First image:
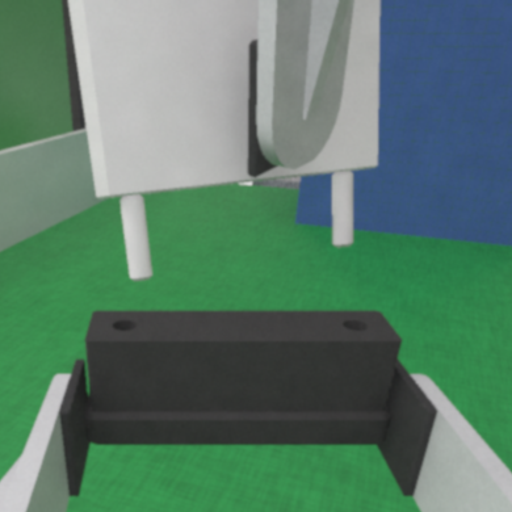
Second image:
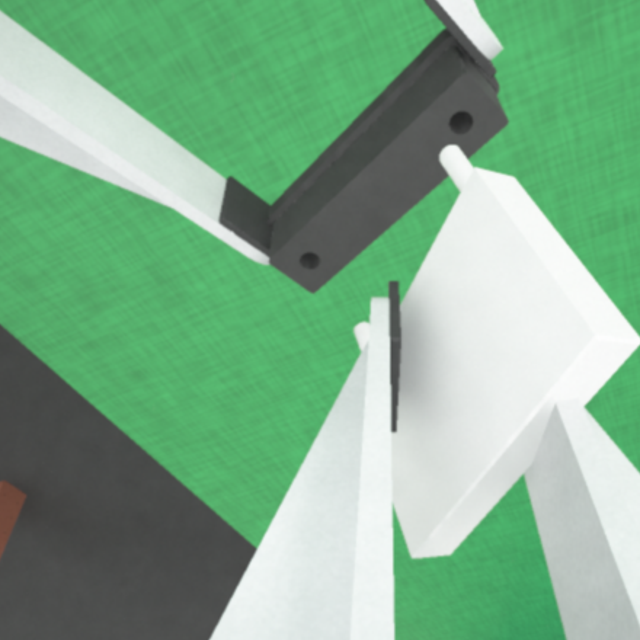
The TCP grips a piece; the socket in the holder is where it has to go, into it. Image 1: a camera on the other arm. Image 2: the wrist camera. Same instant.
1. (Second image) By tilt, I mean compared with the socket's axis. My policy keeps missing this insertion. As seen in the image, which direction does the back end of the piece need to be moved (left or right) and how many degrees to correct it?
Left, 13 degrees
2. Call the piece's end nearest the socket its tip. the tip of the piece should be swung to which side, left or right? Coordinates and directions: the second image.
right
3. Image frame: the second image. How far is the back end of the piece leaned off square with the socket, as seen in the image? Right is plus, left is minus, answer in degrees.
13°
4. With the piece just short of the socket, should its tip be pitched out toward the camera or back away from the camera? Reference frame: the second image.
Back away from the camera
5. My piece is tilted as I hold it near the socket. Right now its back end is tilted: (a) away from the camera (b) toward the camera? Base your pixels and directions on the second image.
a
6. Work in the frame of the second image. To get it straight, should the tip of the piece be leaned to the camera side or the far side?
Lean it 6° to the far side.
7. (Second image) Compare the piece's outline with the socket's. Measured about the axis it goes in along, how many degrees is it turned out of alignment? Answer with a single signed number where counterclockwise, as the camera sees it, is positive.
+23 degrees
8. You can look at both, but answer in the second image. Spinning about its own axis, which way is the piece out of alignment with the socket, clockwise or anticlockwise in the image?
It's out anticlockwise.
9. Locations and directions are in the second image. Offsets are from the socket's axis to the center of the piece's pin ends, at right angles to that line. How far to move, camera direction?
7.0 mm toward the camera.
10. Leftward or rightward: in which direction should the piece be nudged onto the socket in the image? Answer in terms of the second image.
Leftward
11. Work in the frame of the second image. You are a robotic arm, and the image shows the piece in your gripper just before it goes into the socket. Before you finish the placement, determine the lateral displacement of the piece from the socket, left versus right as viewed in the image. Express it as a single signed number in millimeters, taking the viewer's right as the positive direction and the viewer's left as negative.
+3.1 mm
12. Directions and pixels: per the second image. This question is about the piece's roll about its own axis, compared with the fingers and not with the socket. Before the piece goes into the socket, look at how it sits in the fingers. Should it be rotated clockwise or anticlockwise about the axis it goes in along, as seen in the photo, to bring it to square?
It should be rotated anticlockwise.
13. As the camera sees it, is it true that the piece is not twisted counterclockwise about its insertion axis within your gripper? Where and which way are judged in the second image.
Yes
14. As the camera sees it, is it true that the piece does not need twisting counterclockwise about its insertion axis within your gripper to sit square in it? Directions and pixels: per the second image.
No
